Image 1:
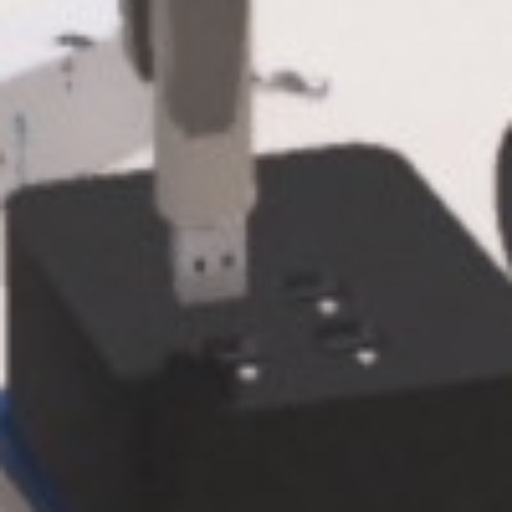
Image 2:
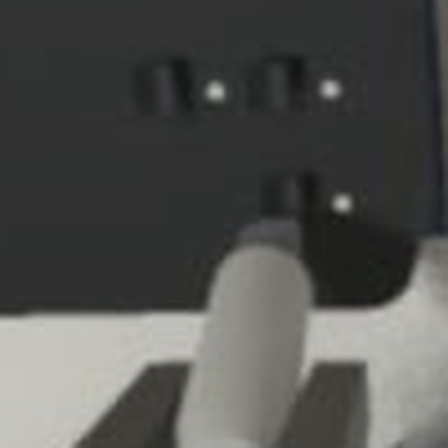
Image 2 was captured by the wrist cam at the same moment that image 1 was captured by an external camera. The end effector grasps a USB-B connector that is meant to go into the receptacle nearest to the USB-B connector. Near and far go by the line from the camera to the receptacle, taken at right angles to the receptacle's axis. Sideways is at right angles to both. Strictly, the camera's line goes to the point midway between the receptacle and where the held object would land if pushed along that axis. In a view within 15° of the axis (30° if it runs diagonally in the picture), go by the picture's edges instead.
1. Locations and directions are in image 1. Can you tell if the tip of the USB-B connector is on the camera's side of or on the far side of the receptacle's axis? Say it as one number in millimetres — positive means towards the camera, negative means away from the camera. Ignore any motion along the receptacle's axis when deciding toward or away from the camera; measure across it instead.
-0.3

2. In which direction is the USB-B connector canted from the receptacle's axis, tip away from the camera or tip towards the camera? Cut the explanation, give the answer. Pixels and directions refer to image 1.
away

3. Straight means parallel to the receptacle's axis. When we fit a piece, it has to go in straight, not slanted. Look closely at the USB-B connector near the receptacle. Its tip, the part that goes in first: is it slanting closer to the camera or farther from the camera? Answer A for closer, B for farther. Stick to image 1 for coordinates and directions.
B

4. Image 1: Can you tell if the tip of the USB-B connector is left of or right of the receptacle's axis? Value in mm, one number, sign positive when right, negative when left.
-3.0

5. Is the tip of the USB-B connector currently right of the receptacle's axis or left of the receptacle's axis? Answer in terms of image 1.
left
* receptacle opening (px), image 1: (231,351)
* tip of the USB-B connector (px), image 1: (206,286)
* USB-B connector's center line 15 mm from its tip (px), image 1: (204,184)
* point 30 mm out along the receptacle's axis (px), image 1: (230,134)
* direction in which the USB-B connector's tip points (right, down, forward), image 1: [0.12, 0.87, 0.49]
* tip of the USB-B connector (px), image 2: (272,249)
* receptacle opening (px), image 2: (291,203)
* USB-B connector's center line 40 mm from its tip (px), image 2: (240,409)
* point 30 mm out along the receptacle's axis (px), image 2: (244,296)
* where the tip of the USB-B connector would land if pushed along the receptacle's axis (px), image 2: (285,223)
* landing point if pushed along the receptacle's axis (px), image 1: (206,350)
